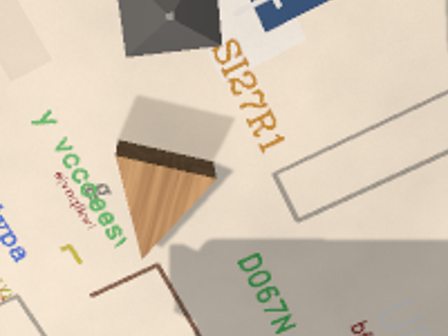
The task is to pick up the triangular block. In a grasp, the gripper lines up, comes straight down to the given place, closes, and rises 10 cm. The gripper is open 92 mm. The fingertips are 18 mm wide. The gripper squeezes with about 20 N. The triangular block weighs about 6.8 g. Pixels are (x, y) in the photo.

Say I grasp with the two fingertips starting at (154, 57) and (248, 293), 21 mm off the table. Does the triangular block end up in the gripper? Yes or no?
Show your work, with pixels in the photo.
Way in: clear.
Between the pads: nothing. They close 4 mm short of it.
Answer: No
